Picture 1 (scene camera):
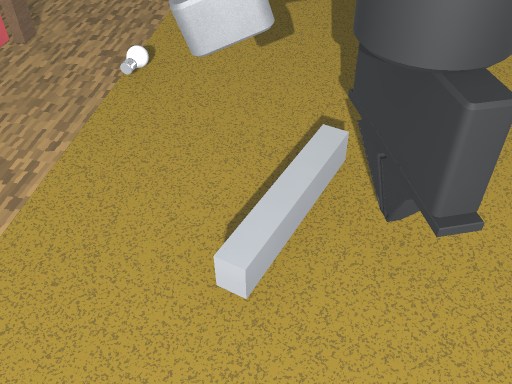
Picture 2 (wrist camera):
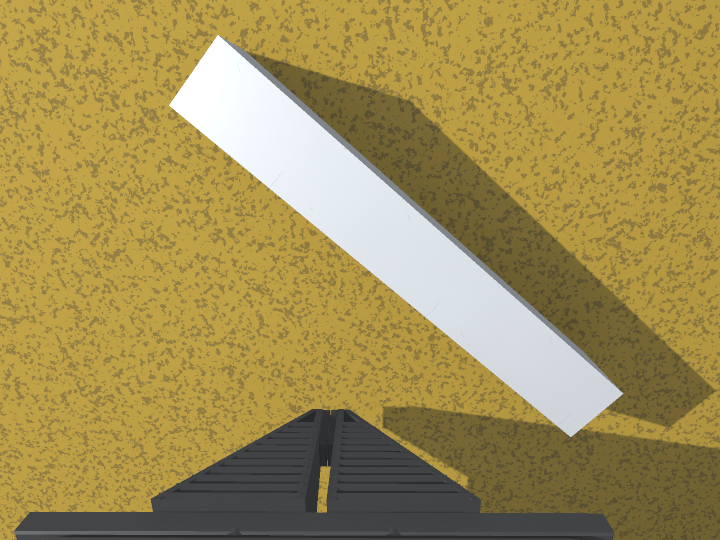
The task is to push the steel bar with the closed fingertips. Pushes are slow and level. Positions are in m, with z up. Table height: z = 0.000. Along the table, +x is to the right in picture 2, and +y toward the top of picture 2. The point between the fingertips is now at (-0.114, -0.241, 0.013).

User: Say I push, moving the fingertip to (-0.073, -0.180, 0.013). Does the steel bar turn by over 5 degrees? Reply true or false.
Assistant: true

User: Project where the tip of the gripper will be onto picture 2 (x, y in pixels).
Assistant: (468, 243)

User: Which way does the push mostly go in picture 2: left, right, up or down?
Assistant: up

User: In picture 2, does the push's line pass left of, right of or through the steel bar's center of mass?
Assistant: Right of it

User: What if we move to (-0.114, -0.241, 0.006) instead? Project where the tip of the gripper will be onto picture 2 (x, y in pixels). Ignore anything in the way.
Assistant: (333, 406)

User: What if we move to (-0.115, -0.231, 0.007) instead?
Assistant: (328, 384)

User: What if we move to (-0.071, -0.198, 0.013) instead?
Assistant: (471, 300)
